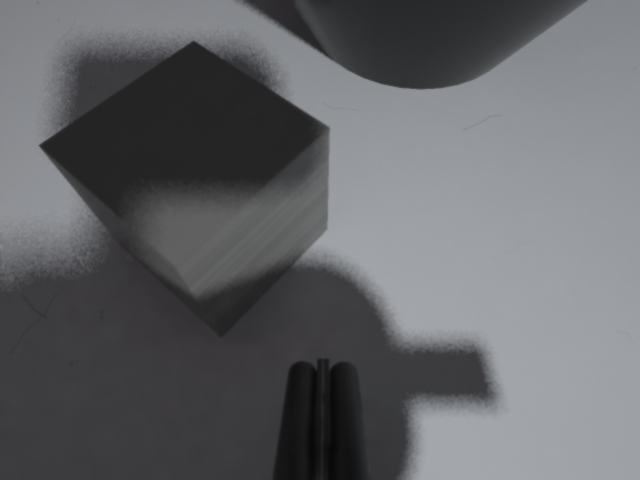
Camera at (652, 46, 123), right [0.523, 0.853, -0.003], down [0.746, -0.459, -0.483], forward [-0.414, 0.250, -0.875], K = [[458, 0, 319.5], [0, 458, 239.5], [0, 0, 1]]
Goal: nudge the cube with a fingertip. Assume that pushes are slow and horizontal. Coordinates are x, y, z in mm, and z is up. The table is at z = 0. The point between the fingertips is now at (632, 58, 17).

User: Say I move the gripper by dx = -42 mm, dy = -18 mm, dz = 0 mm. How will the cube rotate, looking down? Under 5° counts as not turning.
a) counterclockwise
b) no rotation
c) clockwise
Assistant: c

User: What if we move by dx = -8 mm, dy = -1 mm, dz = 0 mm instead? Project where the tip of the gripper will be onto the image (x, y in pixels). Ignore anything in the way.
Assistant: (301, 351)

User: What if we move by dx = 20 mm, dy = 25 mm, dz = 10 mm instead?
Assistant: (481, 387)
